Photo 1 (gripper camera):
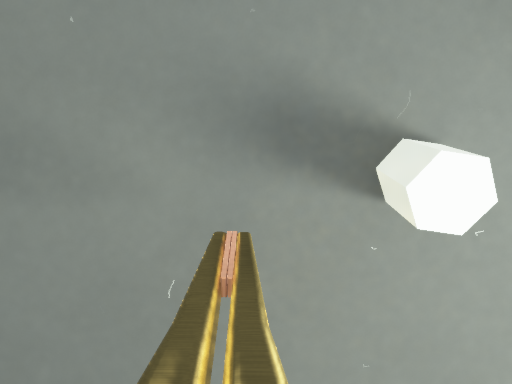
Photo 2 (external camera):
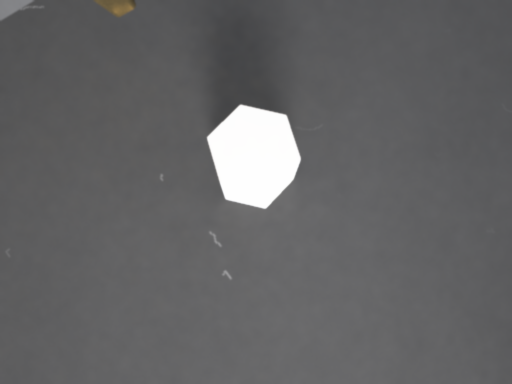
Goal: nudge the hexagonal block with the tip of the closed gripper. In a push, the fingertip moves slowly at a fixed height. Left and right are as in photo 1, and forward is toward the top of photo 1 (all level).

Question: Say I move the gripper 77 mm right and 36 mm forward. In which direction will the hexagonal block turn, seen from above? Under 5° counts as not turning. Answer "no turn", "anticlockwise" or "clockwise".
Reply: clockwise
